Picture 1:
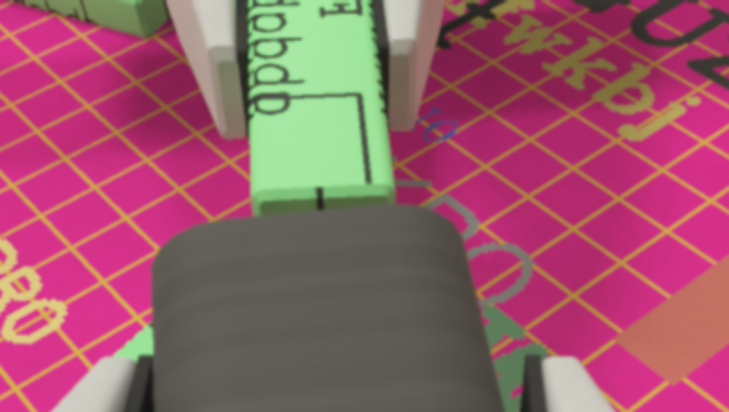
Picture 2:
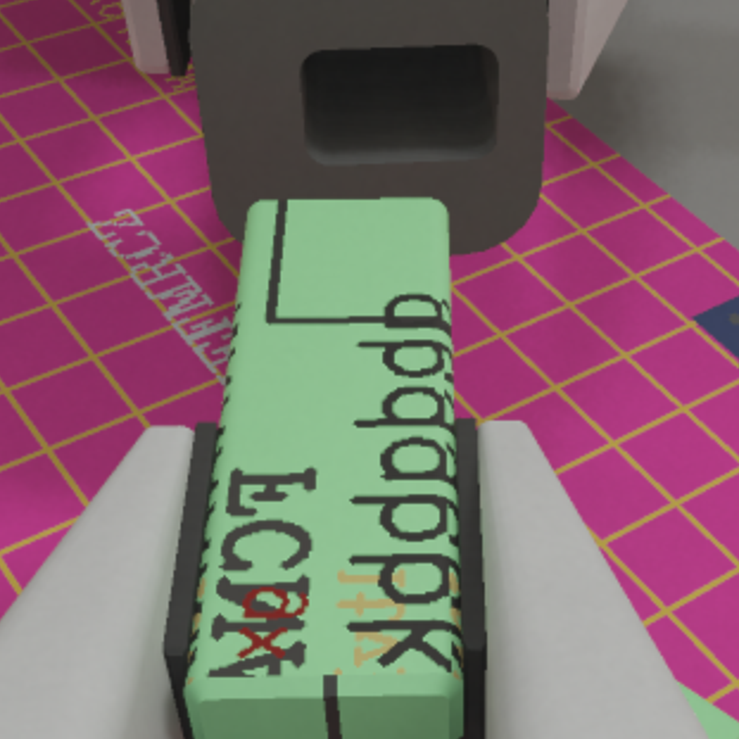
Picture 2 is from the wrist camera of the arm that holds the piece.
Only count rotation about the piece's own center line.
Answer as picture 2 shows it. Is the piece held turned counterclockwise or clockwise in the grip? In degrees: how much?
0 degrees
